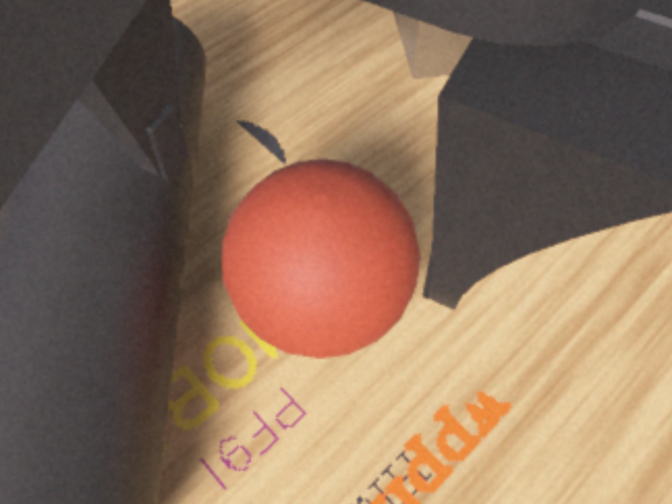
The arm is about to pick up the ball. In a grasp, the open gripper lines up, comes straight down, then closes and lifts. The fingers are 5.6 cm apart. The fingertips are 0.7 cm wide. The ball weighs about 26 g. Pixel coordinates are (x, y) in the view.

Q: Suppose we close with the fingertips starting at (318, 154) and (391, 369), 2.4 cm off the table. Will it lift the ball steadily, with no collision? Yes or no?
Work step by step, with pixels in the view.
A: Way in: clear.
The fingers overlap it by 1.9 cm from their tips.
Width at the pads: 4.1 cm
Once gripped, the pads press on it about 15° from head-on.
Weight: about 26 g
Center of mass: (321, 257), 0.6 cm horizontally from the middle of where it's gripped
The pads can hold that.
Answer: Yes
